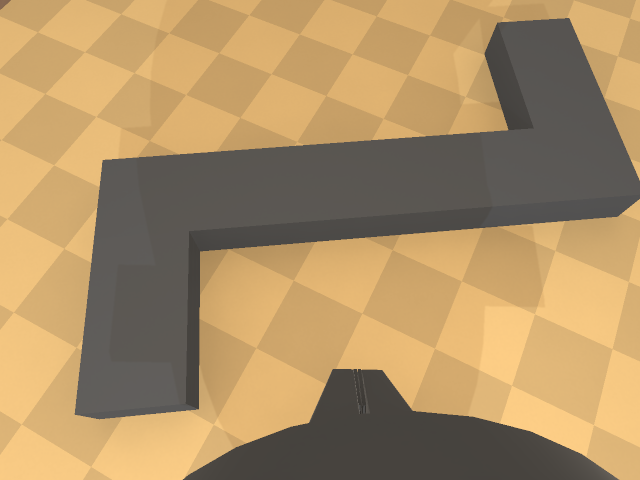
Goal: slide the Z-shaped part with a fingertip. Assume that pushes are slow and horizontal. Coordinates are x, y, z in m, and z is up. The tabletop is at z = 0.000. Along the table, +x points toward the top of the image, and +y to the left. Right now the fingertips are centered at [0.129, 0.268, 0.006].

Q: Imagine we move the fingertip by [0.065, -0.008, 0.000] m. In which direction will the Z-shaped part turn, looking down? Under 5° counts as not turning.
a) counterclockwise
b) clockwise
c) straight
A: c

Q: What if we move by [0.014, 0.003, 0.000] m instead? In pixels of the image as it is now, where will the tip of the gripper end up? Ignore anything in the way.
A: [343, 326]

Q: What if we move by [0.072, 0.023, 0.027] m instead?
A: [268, 83]

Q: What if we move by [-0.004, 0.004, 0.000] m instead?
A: [341, 401]
